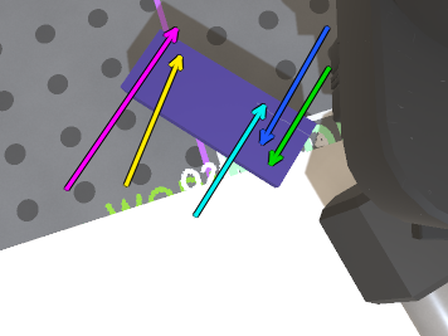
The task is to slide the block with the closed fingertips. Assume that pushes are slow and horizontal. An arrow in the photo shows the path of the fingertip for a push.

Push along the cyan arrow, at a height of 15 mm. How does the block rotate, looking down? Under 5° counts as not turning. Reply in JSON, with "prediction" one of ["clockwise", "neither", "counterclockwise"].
{"prediction": "counterclockwise"}
